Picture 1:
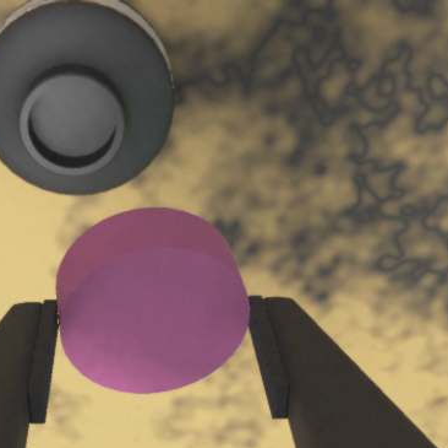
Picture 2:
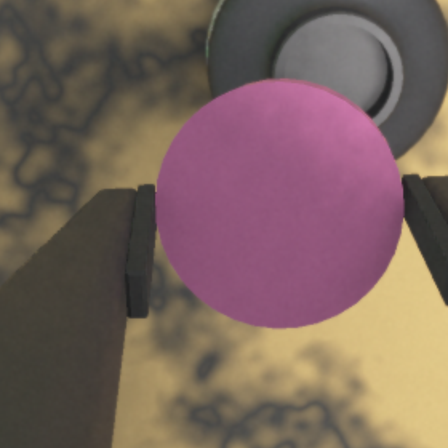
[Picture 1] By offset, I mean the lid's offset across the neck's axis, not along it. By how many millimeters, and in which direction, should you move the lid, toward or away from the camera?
2.2 mm away from the camera
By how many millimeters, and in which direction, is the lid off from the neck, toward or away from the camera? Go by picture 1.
2.2 mm toward the camera
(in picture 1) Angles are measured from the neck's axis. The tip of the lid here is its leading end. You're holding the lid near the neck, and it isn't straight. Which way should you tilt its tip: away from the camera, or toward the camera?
away
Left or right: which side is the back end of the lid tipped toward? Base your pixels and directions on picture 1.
Right
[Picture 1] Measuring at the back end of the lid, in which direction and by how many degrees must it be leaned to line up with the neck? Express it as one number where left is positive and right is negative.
+7°
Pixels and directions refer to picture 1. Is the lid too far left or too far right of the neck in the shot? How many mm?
Right, 18.4 mm
